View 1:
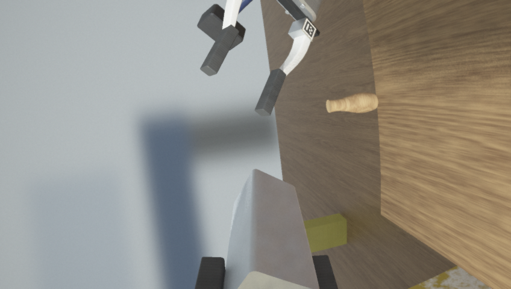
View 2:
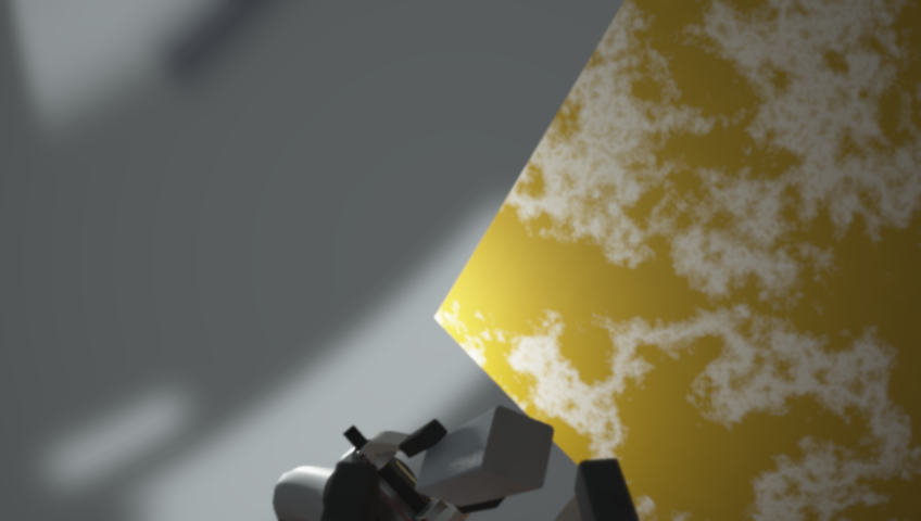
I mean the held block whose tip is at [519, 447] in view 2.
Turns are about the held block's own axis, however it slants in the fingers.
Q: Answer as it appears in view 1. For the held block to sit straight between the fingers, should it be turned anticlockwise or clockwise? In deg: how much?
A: 27° anticlockwise

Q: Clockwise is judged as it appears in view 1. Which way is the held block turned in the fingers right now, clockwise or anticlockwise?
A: clockwise

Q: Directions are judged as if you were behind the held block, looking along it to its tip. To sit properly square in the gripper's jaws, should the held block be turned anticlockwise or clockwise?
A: anticlockwise

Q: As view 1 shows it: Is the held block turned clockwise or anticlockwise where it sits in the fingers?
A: clockwise
